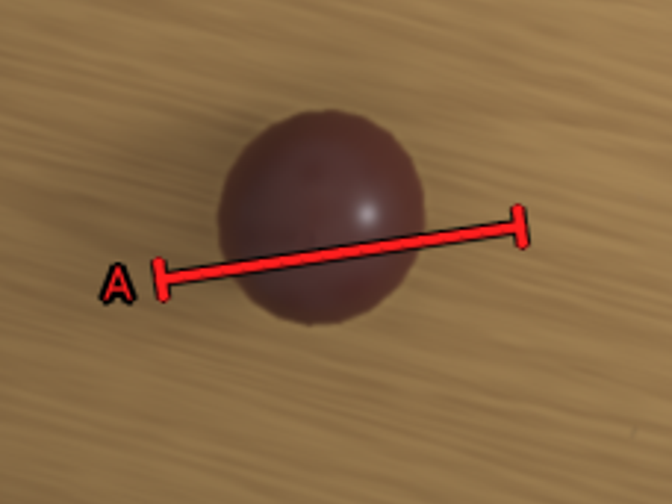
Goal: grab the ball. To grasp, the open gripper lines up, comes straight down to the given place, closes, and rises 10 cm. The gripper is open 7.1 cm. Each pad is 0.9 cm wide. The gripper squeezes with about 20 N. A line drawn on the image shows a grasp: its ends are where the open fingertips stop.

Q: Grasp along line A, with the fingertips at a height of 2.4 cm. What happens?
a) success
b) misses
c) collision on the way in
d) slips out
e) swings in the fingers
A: a
